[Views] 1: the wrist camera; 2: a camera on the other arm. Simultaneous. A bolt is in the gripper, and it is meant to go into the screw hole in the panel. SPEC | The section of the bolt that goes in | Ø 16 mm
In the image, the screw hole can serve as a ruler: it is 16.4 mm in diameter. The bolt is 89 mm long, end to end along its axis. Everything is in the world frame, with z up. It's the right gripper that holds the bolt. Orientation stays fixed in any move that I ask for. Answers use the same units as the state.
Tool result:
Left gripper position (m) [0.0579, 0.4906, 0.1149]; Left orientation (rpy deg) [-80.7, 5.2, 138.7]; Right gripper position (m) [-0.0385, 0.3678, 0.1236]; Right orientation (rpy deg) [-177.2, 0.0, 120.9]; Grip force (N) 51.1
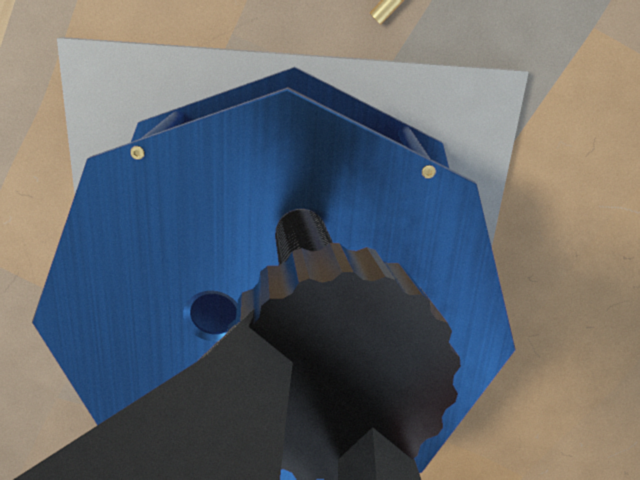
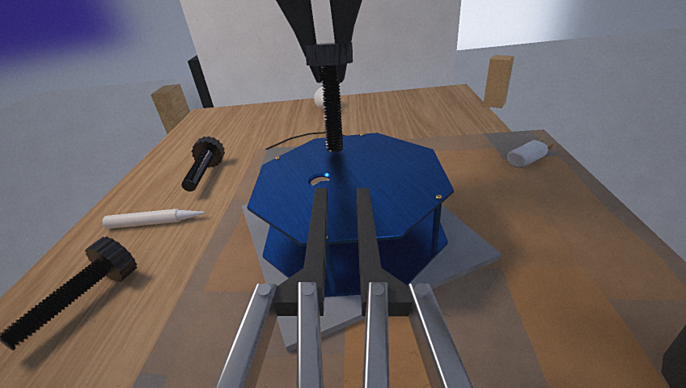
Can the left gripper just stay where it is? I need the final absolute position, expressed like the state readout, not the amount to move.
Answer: [0.0579, 0.4906, 0.1149]
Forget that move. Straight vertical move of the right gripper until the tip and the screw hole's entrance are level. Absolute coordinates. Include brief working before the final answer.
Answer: Now at [-0.0385, 0.3678, 0.1236]
Move by [0.0000, 0.0000, -0.0040]
x: -0.0385 + 0.0000 = -0.0385
y: 0.3678 + 0.0000 = 0.3678
z: 0.1236 - 0.0040 = 0.1196
Answer: [-0.0385, 0.3678, 0.1196]
